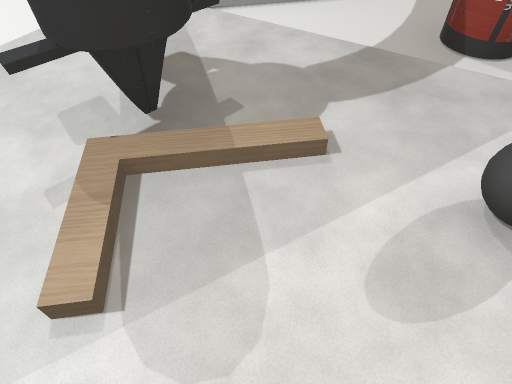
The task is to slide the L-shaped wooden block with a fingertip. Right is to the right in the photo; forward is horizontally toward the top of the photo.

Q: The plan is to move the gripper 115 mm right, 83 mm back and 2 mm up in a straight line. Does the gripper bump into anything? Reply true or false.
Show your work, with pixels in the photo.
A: Path of the gripper's tip: [147, 109] to [329, 194]
Height above the table: 5 mm to 7 mm
After 42 mm, a finger hits the L-shaped wooden block at [186, 129].
Answer: true
